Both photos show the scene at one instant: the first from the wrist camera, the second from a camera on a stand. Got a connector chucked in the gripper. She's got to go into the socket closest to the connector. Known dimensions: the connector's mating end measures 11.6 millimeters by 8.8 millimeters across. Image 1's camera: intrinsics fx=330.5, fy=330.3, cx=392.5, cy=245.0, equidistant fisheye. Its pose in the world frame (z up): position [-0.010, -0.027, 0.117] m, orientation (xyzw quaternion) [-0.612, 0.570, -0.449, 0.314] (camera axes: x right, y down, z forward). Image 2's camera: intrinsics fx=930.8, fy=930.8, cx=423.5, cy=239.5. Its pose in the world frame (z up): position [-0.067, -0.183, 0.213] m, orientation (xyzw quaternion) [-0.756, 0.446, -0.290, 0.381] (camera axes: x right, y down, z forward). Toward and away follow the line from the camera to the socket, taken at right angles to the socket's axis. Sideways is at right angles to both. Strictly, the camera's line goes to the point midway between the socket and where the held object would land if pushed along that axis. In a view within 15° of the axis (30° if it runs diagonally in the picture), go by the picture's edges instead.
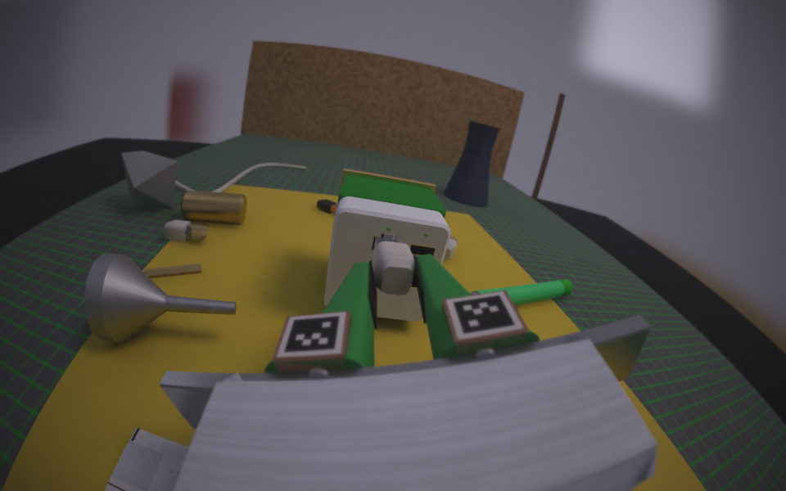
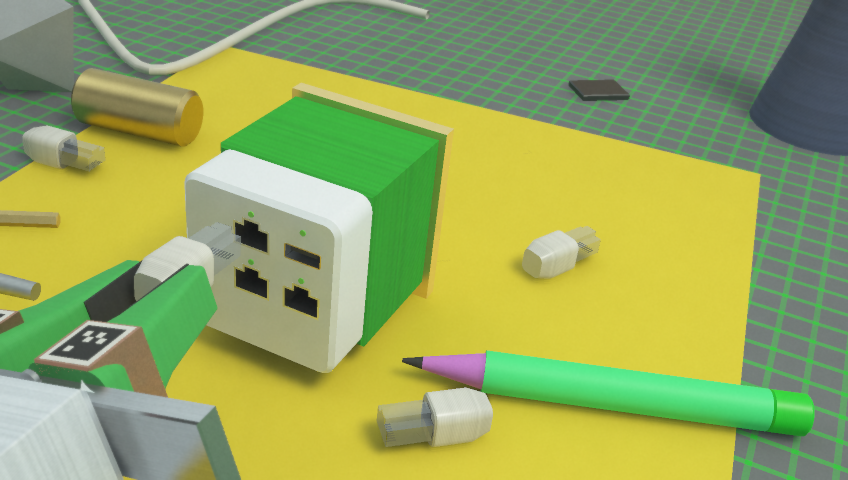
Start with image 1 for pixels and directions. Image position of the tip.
(387, 245)

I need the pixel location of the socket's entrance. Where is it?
(385, 245)

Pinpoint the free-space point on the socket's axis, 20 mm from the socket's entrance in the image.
(386, 264)

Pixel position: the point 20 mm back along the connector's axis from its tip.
(392, 263)

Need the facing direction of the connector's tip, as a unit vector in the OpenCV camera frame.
[-0.11, -0.35, 0.93]

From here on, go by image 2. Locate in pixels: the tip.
(224, 240)

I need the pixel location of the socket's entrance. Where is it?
(251, 237)

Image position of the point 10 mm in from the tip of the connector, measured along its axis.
(204, 254)

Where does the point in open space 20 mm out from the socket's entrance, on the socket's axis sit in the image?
(211, 268)

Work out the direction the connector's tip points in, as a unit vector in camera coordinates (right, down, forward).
[0.39, -0.40, 0.83]

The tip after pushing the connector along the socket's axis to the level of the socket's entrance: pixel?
(250, 220)

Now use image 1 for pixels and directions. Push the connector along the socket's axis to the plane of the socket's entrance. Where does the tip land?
(386, 233)

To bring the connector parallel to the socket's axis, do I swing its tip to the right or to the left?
Right

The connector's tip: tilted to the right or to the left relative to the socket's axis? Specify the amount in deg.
3° left

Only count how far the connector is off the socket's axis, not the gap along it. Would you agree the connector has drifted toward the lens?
Yes

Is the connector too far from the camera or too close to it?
Too close to the camera, by 6 mm.

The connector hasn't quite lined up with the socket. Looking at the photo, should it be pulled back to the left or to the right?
It should be pulled back to the left.

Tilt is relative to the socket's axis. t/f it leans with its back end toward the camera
true

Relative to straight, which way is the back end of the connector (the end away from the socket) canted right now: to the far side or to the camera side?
Camera side
